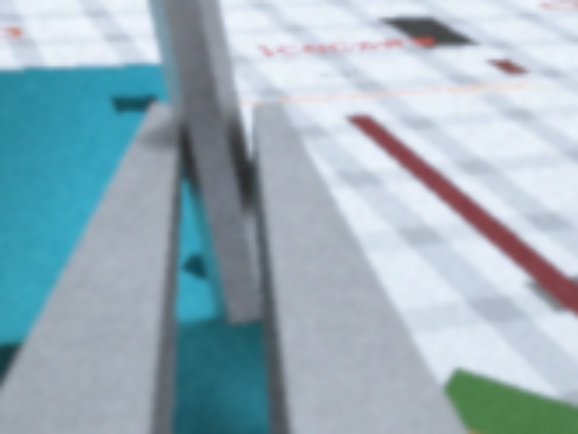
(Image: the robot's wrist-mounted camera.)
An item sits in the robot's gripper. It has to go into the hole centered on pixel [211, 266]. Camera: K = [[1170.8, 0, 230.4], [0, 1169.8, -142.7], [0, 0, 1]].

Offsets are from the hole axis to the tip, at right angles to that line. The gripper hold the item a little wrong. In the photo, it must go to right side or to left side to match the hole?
Left side

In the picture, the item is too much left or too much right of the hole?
Too much right

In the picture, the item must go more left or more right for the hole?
More left

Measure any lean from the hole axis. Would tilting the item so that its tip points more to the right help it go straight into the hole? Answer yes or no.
no

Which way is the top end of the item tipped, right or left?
It's tipped left.

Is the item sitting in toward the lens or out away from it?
in

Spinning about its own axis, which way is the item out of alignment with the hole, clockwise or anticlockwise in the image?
It's out clockwise.

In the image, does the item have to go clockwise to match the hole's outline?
No.

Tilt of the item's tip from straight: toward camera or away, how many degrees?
Away, 10°

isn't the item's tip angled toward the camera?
no
